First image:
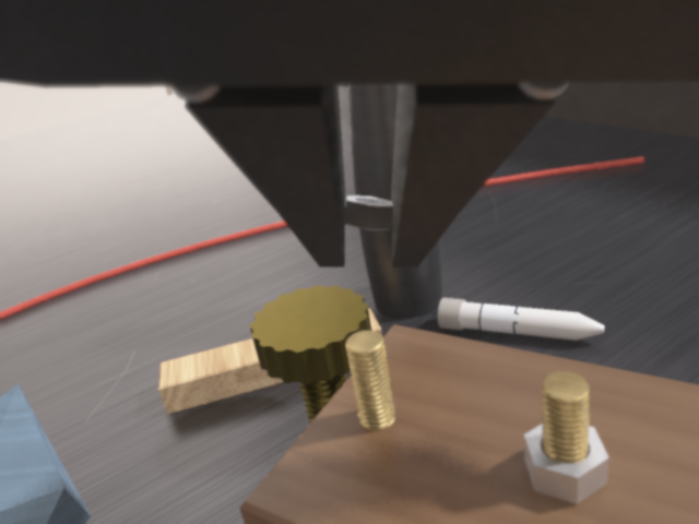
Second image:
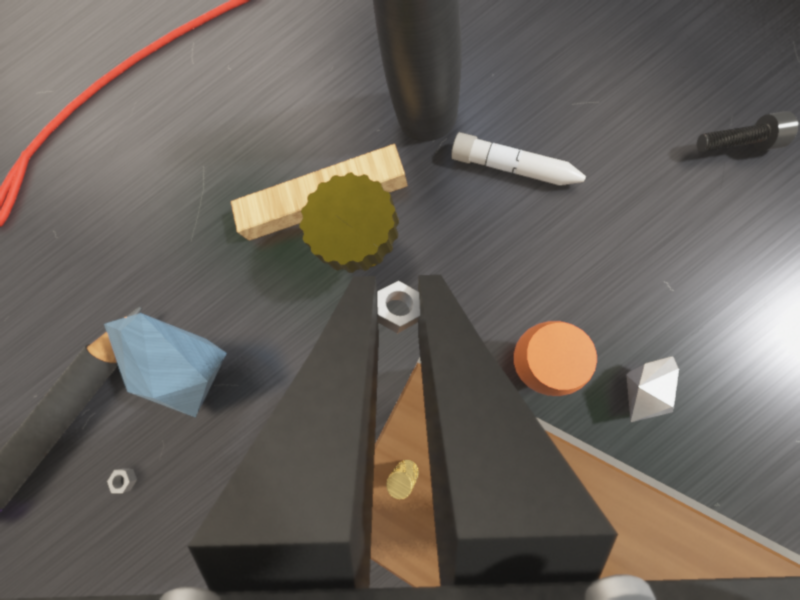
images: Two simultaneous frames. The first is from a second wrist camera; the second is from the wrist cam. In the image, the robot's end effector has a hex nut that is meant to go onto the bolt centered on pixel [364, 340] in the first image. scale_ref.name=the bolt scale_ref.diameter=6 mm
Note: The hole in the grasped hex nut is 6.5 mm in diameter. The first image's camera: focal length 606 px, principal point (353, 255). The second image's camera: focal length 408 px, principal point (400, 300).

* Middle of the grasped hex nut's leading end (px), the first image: (366, 224)
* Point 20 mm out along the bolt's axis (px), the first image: (343, 222)
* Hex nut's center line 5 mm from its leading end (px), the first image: (370, 201)
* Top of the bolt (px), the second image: (399, 485)
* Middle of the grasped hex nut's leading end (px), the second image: (396, 312)
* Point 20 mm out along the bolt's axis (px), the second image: (383, 511)
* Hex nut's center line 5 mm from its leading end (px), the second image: (399, 303)
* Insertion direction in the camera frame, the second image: [0.13, 0.21, 0.97]
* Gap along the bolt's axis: 2 mm
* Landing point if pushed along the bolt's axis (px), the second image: (397, 313)
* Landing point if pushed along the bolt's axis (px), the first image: (368, 233)
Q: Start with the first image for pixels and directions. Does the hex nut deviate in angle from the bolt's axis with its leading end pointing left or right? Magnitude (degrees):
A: 16° left
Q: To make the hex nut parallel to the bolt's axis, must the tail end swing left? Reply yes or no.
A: Yes
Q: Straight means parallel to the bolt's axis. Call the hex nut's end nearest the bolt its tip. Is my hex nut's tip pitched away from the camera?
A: No.
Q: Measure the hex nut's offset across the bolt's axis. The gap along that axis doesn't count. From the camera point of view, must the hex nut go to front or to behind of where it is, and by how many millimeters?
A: To front, 39 mm
